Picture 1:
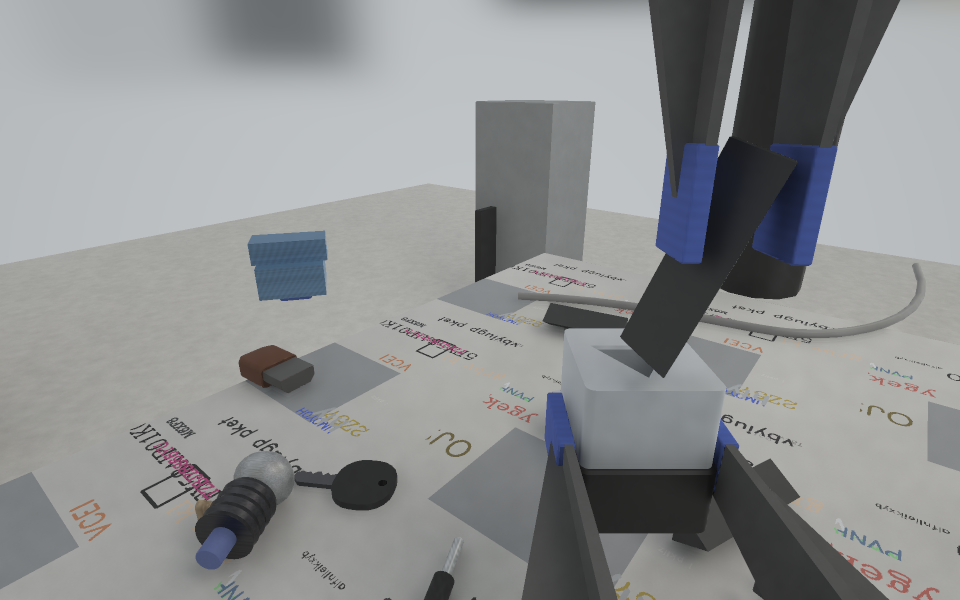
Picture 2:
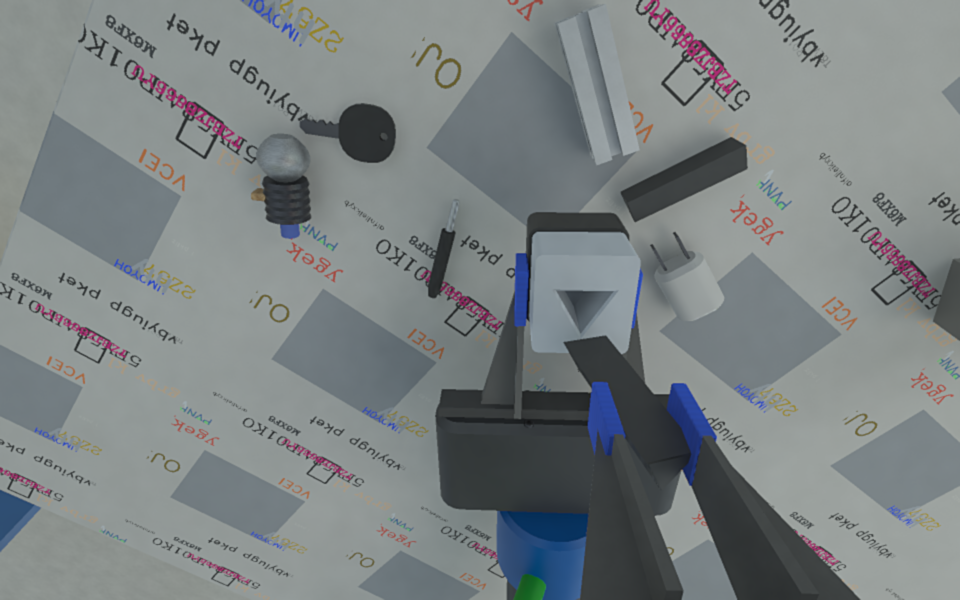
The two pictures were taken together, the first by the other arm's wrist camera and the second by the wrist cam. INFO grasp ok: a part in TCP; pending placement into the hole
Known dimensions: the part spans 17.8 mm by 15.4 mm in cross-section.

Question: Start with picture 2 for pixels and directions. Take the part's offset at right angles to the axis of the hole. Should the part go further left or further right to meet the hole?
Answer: right
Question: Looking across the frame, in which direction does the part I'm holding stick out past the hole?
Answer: To the left.
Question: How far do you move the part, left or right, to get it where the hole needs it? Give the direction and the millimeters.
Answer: 4.6 mm right
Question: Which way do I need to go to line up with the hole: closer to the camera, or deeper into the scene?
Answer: Closer to the camera.
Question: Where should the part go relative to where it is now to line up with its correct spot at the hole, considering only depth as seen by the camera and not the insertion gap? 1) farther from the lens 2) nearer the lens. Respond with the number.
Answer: 2
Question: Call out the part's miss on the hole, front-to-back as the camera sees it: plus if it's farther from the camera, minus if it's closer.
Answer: +13.7 mm
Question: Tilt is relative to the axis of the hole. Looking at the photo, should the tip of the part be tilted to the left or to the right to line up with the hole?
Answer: To the right.
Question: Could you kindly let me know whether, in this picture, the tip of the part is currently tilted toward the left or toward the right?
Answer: The tip is tilted toward the left.
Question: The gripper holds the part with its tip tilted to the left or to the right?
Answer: The tip is tilted to the left.
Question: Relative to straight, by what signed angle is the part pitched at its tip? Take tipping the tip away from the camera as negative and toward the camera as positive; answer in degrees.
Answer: +13°
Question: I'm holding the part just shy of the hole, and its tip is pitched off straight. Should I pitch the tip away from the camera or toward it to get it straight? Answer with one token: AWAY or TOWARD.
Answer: AWAY
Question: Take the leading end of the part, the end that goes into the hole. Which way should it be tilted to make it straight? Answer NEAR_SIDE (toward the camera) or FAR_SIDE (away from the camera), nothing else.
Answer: FAR_SIDE
